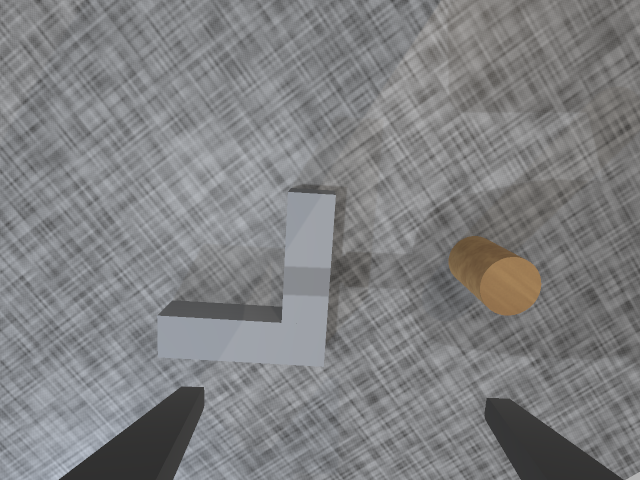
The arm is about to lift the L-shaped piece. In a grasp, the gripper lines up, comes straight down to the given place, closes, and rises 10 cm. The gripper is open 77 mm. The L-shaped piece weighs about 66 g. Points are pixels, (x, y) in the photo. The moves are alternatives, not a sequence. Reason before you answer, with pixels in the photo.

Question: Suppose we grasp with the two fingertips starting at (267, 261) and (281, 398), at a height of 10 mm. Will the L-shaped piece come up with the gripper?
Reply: Way in: clear.
The fingers overlap it by 12 mm from their tips.
Width at the pads: 23 mm
Once gripped, the pads press on it about 5° from head-on.
Weight: about 66 g
Center of mass: (272, 299), 19 mm horizontally from the middle of where it's gripped
The pads can hold that.
Answer: Yes.

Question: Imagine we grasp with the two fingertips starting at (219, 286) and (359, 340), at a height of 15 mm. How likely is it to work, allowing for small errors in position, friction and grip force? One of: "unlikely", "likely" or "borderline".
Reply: Way in: clear.
The fingers overlap it by 7 mm from their tips.
Width at the pads: 25 mm
Once gripped, the pads press on it about 15° from head-on.
Weight: about 66 g
Center of mass: (272, 299), 19 mm horizontally from the middle of where it's gripped
The pads can hold that.
Answer: likely
